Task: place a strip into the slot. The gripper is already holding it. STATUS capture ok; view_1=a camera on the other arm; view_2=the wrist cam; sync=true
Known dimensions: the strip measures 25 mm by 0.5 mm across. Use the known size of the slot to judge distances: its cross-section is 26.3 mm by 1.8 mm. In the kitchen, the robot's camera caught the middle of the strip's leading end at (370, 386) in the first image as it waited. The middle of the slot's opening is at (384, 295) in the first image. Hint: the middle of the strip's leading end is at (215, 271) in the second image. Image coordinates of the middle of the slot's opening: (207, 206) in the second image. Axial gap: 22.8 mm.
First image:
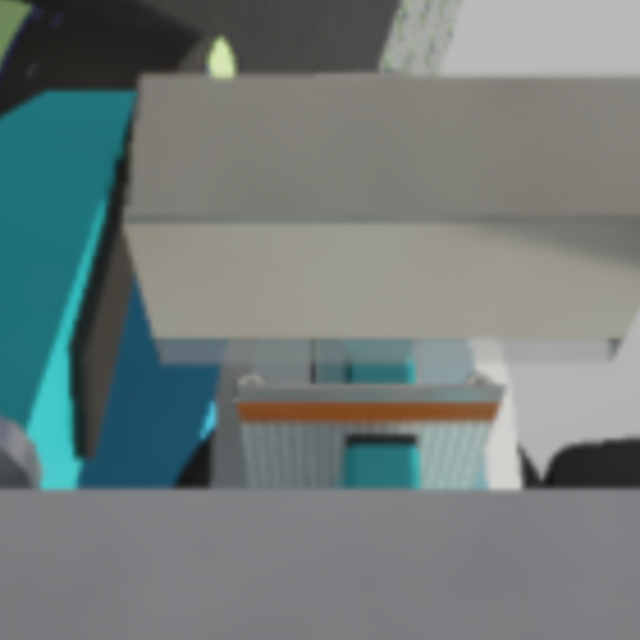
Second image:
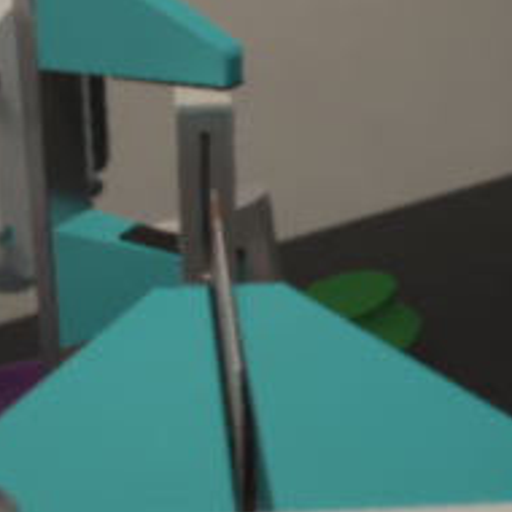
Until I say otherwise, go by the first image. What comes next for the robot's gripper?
It's lined up and straight, so slide it straight in.

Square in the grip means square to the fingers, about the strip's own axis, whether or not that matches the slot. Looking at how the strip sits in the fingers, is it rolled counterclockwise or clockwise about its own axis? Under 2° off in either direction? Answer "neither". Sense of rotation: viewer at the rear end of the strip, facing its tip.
neither
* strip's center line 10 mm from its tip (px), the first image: (367, 419)
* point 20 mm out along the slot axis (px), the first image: (376, 376)
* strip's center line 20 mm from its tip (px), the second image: (224, 353)
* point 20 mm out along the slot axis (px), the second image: (213, 260)
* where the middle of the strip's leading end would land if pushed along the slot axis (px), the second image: (207, 208)
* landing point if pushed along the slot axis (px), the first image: (379, 295)
